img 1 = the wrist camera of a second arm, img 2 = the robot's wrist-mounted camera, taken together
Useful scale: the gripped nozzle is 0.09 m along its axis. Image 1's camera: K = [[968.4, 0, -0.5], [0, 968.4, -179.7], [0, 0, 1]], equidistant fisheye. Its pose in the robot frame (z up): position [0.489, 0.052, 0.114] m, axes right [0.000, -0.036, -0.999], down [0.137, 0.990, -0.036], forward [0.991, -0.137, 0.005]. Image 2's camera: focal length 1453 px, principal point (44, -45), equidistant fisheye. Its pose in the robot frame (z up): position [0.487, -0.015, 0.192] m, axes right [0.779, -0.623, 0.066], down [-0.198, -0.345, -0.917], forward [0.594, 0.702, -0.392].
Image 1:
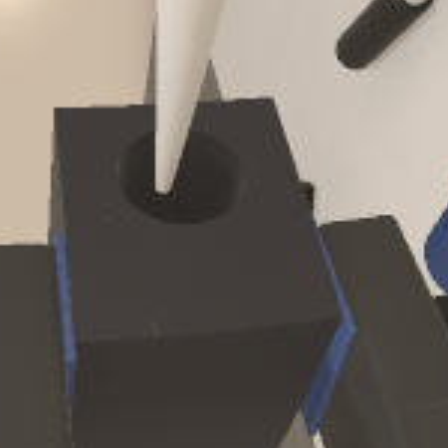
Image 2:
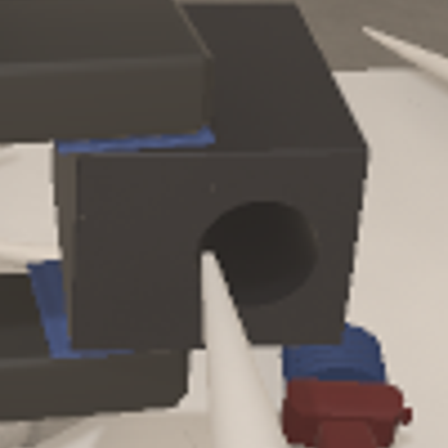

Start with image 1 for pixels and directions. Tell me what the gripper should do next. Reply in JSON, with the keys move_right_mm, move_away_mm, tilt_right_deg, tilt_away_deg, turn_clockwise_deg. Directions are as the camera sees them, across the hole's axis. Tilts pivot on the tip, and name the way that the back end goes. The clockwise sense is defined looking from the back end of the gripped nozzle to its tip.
{"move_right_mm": 1.8, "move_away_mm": 8.4, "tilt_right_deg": 0, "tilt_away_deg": 2, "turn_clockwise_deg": 0}
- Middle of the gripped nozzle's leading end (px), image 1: (163, 186)
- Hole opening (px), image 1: (181, 174)
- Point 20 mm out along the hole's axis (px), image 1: (201, 52)
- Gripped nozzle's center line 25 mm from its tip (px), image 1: (188, 18)
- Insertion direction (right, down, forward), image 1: [0.01, 0.88, 0.47]
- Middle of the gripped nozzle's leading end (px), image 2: (207, 259)
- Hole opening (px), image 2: (257, 254)
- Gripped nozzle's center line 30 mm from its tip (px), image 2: (242, 419)
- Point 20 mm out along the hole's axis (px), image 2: (288, 351)
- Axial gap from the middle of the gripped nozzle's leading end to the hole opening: 7 mm
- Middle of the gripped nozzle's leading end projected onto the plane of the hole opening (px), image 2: (199, 228)
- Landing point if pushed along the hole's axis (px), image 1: (156, 224)
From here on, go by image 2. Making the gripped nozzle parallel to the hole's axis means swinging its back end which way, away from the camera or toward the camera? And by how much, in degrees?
Away, 1°
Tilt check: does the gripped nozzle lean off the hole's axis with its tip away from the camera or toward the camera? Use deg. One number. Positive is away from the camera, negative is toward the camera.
1
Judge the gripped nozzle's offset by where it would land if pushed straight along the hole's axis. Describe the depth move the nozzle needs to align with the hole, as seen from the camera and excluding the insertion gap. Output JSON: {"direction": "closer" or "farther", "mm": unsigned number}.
{"direction": "farther", "mm": 6}
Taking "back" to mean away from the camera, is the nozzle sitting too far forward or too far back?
too far forward
